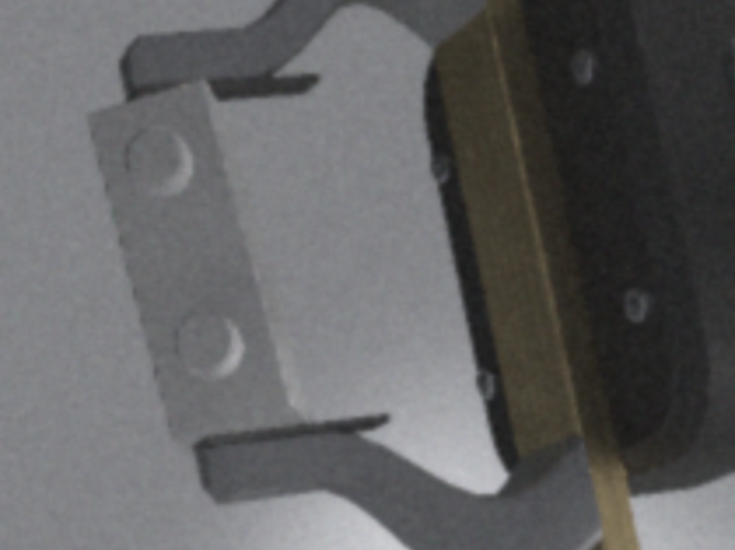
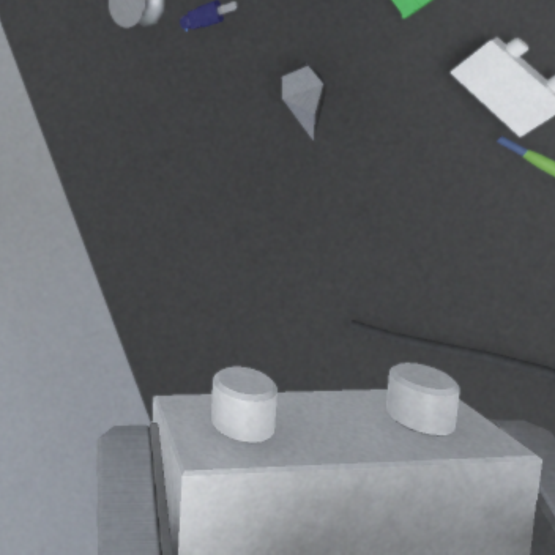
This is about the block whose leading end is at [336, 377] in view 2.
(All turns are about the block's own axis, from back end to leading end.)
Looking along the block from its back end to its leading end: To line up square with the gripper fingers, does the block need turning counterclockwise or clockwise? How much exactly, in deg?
4 degrees counterclockwise

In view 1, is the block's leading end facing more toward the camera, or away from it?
Toward
